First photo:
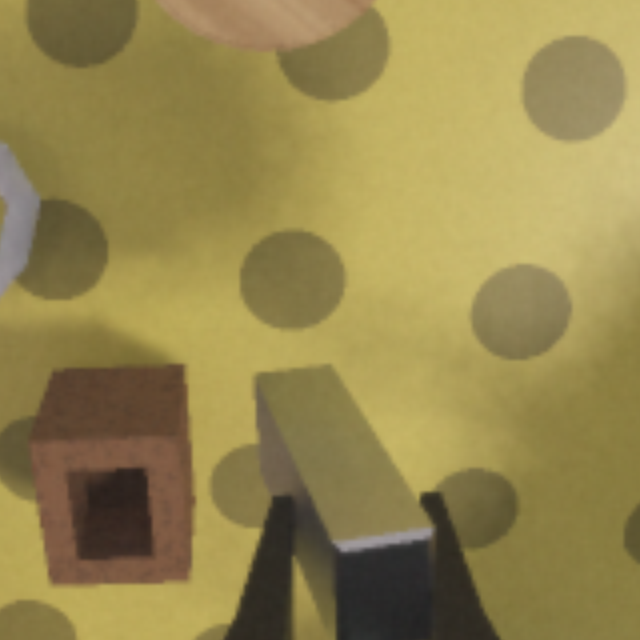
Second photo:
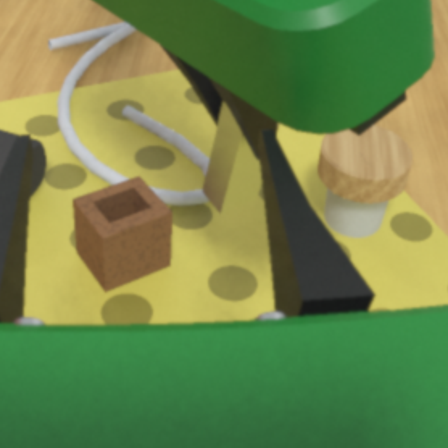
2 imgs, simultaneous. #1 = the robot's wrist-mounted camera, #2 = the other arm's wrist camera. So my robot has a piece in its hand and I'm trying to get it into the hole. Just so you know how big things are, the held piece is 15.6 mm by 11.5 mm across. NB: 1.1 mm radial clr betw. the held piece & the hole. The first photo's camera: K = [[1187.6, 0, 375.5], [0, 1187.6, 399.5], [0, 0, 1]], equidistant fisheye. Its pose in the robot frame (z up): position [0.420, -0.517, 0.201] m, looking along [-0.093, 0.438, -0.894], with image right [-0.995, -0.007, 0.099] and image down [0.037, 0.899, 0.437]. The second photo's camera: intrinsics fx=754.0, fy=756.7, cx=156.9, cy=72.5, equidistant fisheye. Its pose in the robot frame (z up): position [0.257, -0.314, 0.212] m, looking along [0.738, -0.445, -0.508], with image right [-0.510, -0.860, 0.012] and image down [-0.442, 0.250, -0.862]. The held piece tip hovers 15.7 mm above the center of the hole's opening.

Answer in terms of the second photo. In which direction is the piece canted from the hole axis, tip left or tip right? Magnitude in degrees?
left, 7°

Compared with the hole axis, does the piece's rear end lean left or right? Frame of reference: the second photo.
right

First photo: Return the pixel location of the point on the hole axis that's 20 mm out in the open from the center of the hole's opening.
(99, 582)

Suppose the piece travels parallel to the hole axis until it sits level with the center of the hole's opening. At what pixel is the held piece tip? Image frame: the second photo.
(225, 230)

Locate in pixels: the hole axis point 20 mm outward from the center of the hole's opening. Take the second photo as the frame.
(121, 161)

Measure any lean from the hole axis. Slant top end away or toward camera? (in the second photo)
away

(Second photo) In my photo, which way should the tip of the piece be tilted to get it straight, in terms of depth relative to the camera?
Toward the camera

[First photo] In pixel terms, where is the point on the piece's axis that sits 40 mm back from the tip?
(364, 554)

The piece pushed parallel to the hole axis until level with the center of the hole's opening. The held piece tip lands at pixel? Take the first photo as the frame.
(290, 371)

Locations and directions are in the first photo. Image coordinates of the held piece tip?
(293, 415)

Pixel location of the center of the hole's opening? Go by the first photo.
(110, 515)

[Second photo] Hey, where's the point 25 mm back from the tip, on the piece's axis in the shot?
(243, 145)

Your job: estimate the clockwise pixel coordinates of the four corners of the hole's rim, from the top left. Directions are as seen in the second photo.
(92, 201), (133, 187), (151, 207), (109, 223)

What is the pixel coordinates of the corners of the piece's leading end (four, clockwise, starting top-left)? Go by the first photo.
(258, 375), (324, 367), (327, 452), (263, 461)

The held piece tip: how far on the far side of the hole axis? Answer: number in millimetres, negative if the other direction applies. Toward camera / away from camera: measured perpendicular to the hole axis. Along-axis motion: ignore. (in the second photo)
-12.3

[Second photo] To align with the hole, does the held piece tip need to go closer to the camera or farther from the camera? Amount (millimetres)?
farther, 12.3 mm

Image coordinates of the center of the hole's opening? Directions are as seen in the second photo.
(121, 204)

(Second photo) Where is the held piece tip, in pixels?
(228, 196)
